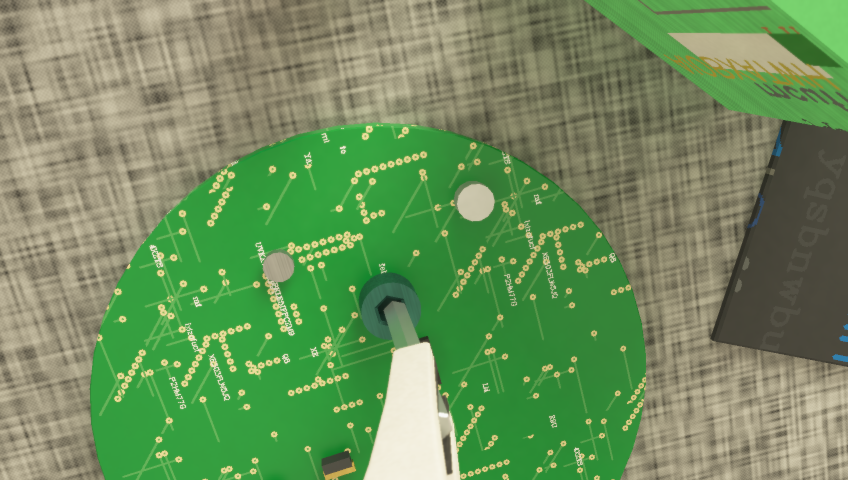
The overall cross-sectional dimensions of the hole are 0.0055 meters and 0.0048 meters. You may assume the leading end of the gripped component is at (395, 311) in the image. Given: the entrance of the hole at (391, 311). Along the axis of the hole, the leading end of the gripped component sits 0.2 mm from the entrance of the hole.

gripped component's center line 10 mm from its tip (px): (402, 330)
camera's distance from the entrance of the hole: 15.7 cm
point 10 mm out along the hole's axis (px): (397, 329)
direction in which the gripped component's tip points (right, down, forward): [-0.15, -0.25, 0.96]
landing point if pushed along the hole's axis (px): (395, 311)
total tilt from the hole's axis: 0 deg
